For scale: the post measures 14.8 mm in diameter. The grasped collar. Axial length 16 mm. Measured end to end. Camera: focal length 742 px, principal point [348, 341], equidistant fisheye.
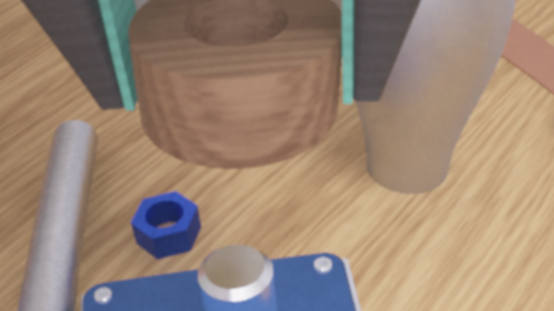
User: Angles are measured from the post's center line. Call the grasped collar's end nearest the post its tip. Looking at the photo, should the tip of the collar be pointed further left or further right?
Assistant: It should be pointed further right.
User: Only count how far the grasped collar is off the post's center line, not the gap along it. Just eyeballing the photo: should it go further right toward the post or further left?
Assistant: It should go further left.
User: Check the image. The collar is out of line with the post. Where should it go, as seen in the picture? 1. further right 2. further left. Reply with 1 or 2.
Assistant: 2
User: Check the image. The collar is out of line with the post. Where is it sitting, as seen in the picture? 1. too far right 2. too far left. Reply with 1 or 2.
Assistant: 1
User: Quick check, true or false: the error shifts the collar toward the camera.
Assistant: False
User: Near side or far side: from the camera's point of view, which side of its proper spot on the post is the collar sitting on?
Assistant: Far side
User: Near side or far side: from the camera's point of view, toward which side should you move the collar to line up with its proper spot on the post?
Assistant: Near side
